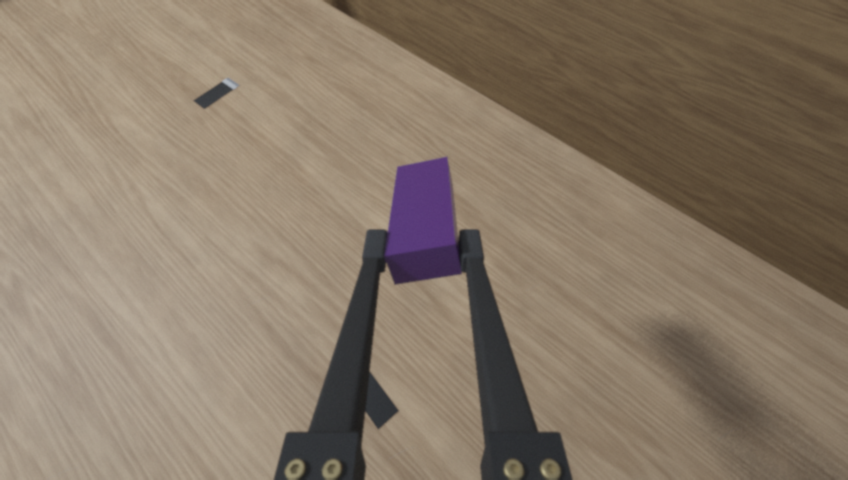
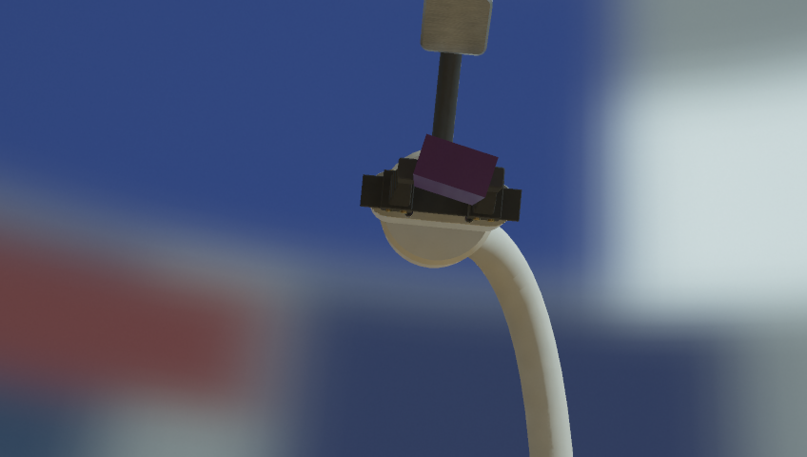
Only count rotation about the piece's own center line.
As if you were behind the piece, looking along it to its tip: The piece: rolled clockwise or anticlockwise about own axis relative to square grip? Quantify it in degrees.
13° anticlockwise
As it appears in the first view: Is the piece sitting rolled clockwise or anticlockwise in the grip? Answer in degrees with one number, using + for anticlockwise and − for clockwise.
13
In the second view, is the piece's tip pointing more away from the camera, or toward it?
Toward
